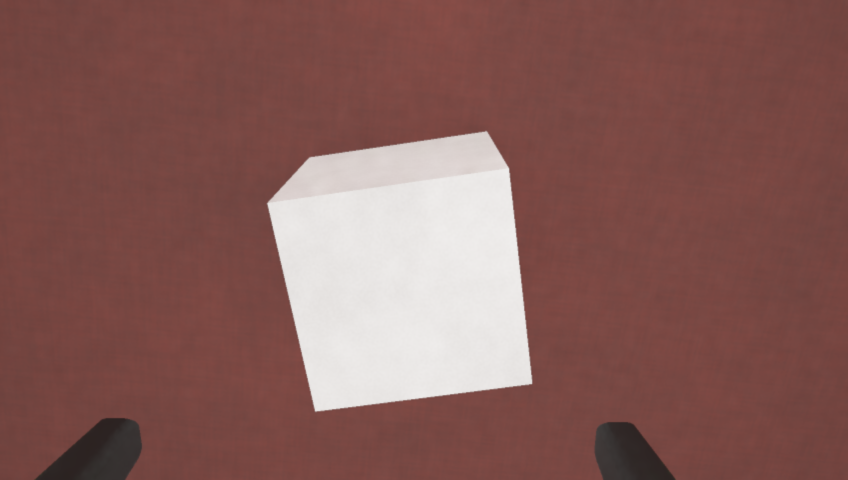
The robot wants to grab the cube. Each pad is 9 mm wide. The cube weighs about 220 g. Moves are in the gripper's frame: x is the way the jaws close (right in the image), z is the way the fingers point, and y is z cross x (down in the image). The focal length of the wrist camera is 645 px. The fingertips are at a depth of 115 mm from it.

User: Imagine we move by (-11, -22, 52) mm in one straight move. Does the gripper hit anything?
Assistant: No.
